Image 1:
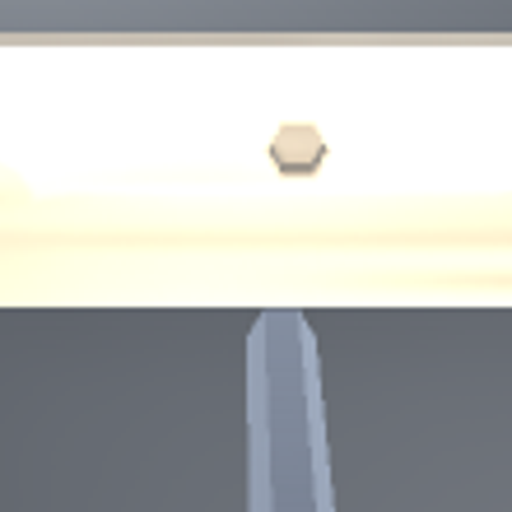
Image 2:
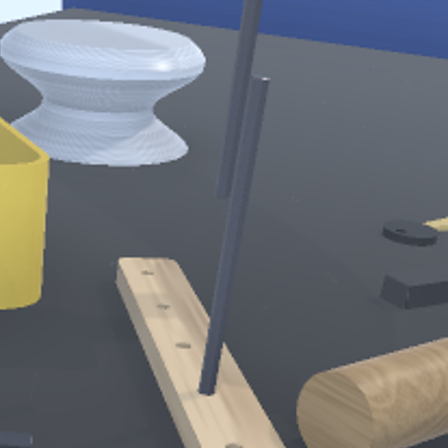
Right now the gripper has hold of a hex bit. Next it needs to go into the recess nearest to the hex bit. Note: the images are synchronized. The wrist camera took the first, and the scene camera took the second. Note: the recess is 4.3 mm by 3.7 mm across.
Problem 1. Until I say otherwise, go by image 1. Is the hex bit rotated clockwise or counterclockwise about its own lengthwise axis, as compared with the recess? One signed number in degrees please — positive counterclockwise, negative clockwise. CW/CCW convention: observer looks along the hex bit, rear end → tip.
0
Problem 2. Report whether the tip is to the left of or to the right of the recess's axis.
Left
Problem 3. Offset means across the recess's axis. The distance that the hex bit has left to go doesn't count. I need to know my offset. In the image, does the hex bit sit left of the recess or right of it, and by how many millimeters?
Left of it, 1.8 mm
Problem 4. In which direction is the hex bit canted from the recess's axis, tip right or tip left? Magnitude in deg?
0 deg
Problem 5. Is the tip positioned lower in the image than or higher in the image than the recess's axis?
Lower
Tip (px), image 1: [280, 337]
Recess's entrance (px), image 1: [297, 150]
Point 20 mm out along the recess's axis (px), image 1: [304, 208]
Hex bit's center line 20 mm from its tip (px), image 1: [286, 432]
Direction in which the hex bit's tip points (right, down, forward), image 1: [0.00, -0.19, 0.98]
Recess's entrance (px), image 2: [183, 344]
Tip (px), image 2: [221, 196]
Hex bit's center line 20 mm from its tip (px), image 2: [235, 109]
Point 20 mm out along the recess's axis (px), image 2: [194, 272]
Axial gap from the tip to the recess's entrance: 40.1 mm
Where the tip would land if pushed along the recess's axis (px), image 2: [197, 348]
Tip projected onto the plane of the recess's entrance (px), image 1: [272, 198]
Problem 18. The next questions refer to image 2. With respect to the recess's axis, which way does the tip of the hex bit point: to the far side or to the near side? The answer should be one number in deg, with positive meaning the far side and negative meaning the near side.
0
